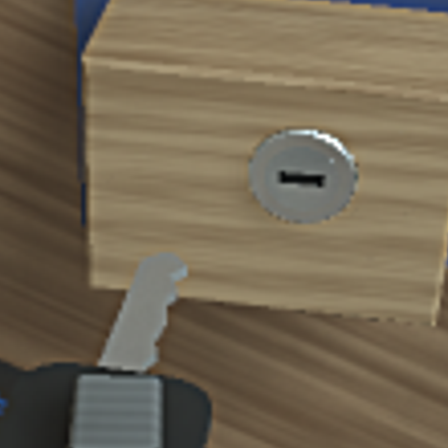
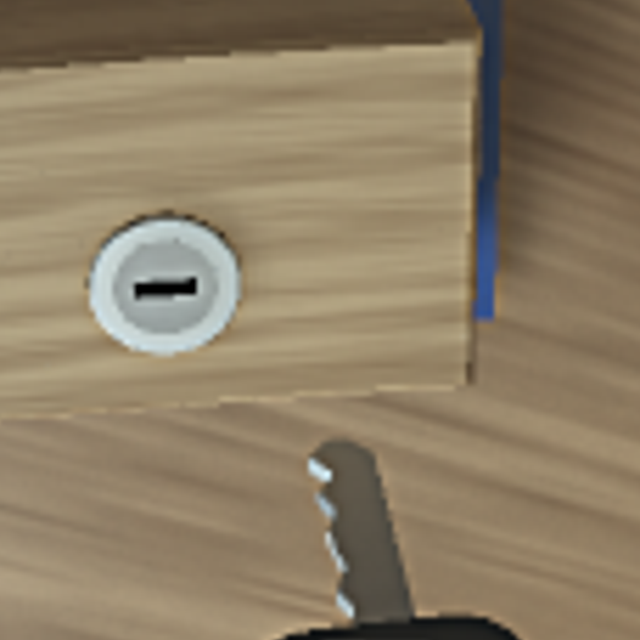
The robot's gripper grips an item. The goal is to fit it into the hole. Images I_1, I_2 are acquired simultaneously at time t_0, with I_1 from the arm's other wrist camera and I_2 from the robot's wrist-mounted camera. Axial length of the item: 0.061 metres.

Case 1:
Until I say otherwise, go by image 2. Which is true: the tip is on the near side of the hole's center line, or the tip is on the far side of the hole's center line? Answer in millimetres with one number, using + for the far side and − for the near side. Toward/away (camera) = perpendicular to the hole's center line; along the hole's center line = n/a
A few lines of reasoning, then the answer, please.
Image 2: tip at (336, 446), hole at (165, 288)
Image 1: tip at (169, 257), hole at (302, 179)
Let g be the gap along the axis, d the offset away from image 2's camera, and s the offset to the right in image 2
s ≈ 18.8 mm
In image 2 it looks 19.1 mm out along the axis: 0.47 g + 0.88 d - 0.07 s = 19.1
In image 1 it looks 16.1 mm out along the axis: 0.53 g - 0.84 d + 0.1 s = 16.1
Solving: g = 34.4 mm, d = 4.8 mm
So: 4.8
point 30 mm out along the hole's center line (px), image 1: (286, 274)
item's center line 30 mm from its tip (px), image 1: (127, 367)
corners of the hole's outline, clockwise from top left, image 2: (133, 282), (196, 278), (197, 294), (134, 298)
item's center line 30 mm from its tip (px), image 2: (375, 616)
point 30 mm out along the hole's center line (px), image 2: (170, 410)
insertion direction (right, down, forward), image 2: [-0.15, -0.58, 0.80]
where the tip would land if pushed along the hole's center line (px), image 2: (310, 303)
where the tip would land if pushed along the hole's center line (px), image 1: (200, 150)

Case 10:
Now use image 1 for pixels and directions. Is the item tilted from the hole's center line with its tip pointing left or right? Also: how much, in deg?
right, 2°

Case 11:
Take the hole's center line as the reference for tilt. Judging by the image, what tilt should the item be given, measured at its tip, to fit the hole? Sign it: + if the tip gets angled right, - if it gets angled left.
-2°
